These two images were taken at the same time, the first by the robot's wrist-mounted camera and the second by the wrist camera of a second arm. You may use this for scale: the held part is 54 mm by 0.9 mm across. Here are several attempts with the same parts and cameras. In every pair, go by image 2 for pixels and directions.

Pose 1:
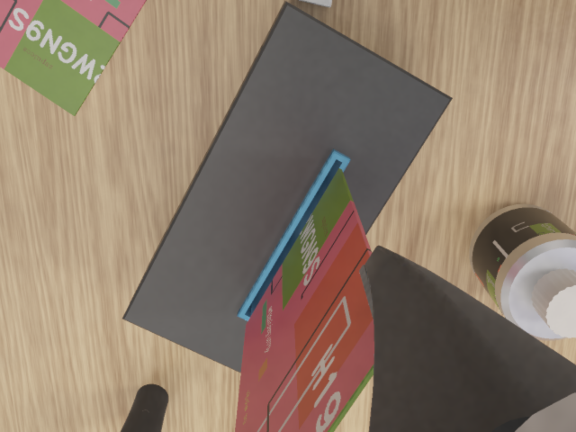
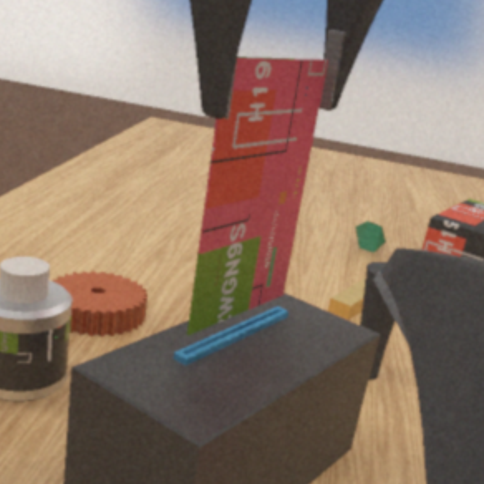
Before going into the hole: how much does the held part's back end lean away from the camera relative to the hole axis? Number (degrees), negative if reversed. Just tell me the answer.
0
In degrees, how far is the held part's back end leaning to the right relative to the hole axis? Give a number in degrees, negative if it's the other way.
0
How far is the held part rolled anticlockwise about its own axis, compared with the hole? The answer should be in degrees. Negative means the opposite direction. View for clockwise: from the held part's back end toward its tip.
0
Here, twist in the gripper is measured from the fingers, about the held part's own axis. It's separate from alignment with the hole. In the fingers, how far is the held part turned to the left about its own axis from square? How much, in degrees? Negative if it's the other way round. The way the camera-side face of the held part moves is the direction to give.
0
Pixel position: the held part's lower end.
x=239, y=313
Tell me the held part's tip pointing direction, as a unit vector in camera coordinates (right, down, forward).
[-0.15, 0.91, 0.38]

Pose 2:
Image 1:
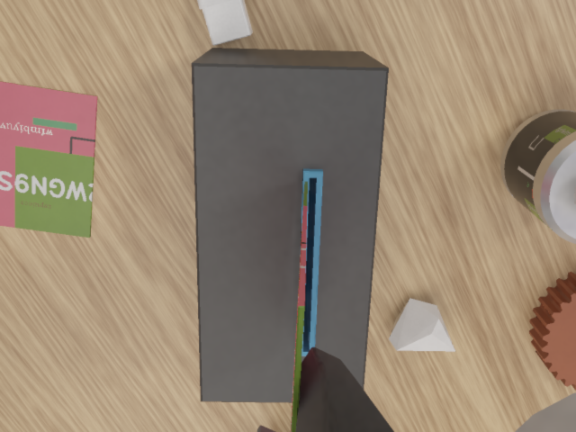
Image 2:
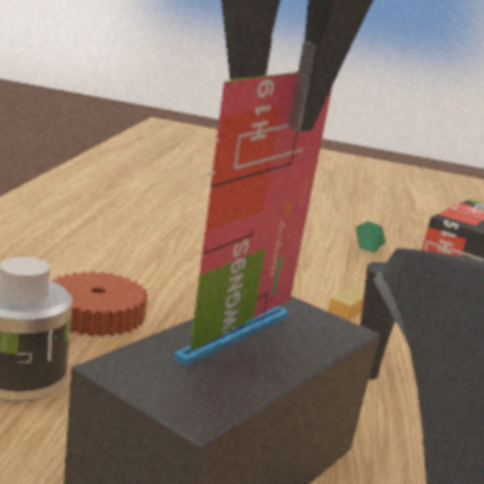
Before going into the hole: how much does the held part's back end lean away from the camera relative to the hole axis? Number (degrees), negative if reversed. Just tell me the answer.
-5
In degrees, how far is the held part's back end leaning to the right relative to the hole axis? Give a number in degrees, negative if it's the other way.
0
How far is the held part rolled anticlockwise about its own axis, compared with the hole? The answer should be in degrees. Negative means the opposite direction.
-1
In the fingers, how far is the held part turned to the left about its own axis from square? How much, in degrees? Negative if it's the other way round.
-26
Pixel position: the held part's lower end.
x=243, y=323
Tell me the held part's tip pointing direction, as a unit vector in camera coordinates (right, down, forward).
[-0.15, 0.87, 0.47]

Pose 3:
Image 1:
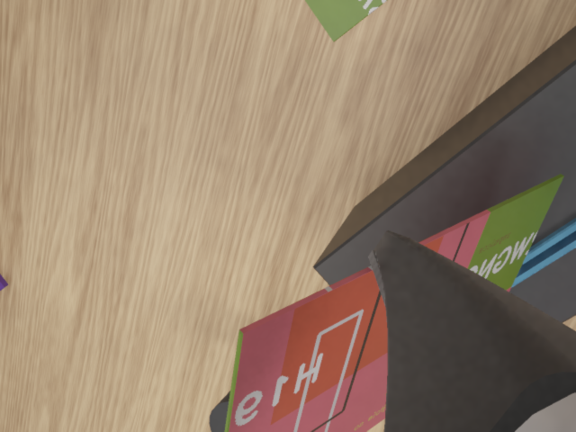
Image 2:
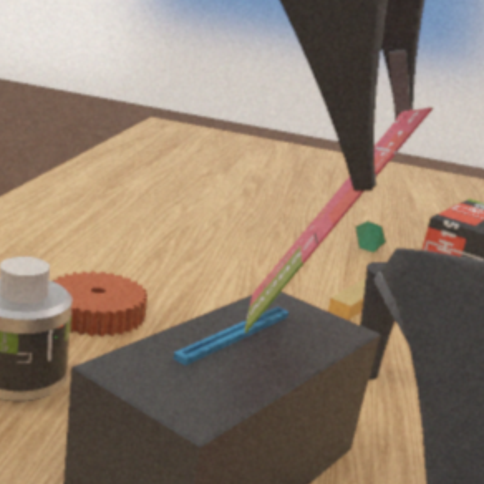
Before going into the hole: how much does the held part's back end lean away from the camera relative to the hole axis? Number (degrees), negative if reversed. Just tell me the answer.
+10
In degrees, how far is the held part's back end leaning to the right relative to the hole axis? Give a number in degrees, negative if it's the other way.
+29
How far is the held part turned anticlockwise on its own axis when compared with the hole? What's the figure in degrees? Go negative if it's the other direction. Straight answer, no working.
+30
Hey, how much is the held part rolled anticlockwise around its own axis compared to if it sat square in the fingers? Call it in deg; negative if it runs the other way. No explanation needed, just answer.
+3
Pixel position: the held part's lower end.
x=249, y=311
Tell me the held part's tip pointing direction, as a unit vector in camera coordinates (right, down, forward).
[-0.62, 0.76, 0.19]

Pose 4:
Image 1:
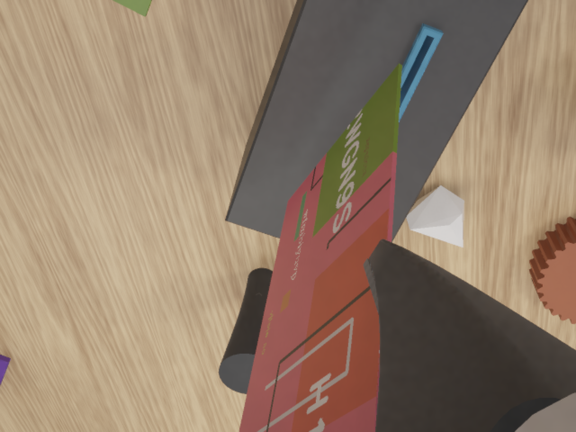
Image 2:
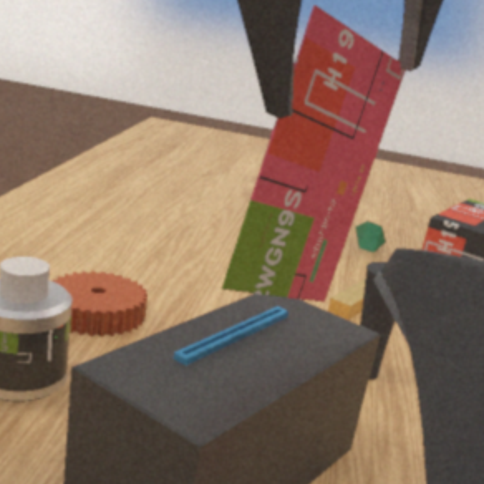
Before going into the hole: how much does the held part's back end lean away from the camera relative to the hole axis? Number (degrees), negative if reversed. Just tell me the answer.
+14
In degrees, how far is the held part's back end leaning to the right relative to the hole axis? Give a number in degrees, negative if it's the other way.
+8
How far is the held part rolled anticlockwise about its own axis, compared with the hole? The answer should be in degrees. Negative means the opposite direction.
-9
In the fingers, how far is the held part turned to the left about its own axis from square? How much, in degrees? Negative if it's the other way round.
-2
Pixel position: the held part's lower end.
x=277, y=296
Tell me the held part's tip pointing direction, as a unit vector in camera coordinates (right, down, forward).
[-0.31, 0.94, 0.15]
